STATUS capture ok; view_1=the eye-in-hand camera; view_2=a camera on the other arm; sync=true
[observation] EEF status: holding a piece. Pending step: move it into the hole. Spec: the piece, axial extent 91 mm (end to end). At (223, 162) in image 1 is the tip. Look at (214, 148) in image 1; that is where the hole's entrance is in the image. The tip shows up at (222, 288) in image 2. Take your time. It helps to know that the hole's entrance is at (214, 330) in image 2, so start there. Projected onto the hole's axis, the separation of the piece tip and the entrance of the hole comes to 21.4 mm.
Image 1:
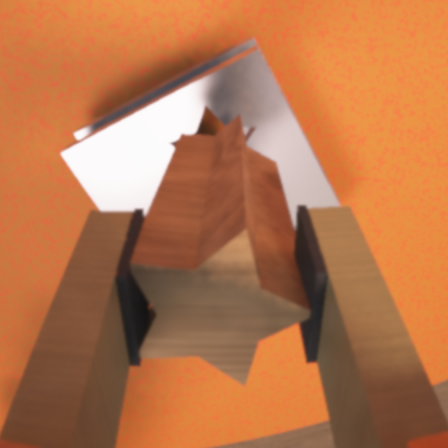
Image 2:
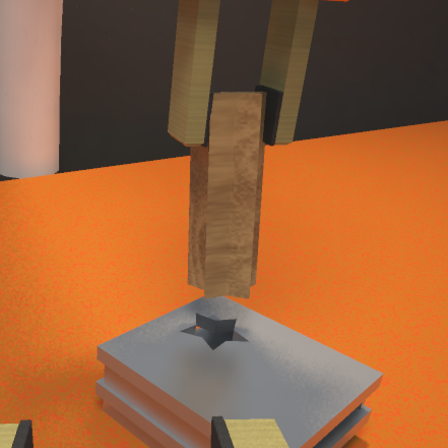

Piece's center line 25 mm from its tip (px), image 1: (222, 187)
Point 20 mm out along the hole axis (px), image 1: (214, 172)
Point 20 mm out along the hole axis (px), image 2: (219, 295)
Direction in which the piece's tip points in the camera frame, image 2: [0.02, 0.94, 0.33]
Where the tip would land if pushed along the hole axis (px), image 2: (217, 325)
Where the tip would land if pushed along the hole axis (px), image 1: (223, 138)

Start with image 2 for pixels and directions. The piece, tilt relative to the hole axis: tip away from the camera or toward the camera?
Toward

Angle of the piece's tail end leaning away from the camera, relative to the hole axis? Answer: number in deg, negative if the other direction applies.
6

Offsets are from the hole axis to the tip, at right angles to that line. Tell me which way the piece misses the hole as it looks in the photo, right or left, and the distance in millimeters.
Right, 1 millimeter

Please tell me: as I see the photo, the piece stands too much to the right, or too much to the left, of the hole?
Too much to the right

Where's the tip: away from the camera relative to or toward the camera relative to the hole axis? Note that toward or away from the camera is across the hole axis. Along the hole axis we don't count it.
Away

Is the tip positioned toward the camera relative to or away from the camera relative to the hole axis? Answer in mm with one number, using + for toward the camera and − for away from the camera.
-5

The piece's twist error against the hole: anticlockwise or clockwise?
The twist error is clockwise.

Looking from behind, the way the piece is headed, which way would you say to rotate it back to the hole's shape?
Counterclockwise.
